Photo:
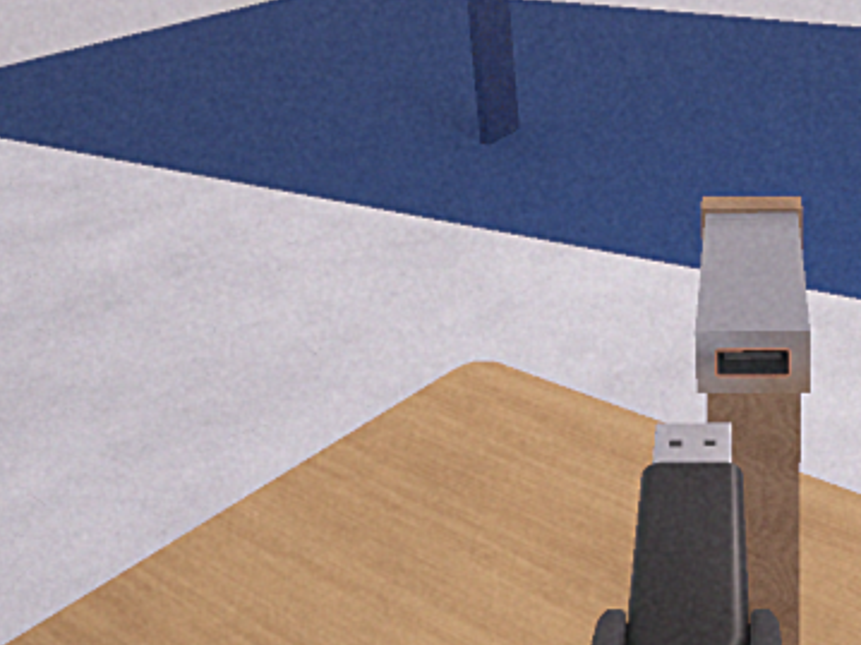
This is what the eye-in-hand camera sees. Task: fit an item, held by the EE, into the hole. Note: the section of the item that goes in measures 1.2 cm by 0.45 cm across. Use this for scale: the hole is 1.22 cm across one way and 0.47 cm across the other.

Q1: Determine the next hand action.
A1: Shift the item 9 mm right and 6 mm to the near side. Then guide it straight in.

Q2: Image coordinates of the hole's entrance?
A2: (753, 362)

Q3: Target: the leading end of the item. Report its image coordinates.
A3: (693, 434)

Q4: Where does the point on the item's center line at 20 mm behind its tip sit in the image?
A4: (691, 515)

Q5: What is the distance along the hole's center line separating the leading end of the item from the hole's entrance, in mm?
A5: 13

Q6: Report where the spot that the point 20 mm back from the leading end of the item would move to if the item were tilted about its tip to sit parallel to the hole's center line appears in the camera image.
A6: (686, 516)
